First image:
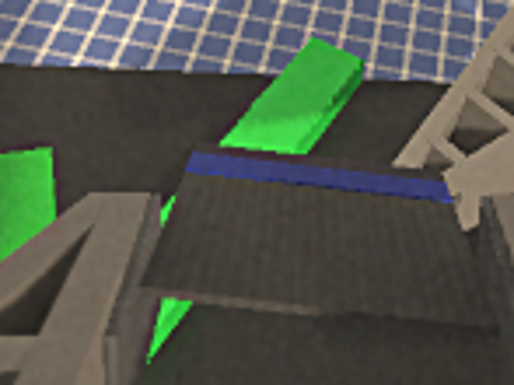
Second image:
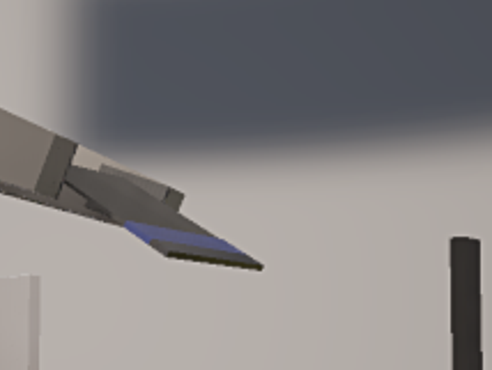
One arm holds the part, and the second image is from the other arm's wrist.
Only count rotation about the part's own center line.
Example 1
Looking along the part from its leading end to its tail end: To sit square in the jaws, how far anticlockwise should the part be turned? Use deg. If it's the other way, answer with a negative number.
-7
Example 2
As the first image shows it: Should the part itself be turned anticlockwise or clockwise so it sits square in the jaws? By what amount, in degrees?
Anticlockwise, 7 deg
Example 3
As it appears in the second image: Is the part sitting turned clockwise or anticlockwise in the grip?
Anticlockwise
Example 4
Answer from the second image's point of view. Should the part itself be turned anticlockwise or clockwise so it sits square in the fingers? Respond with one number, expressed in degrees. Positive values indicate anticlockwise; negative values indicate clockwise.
-7
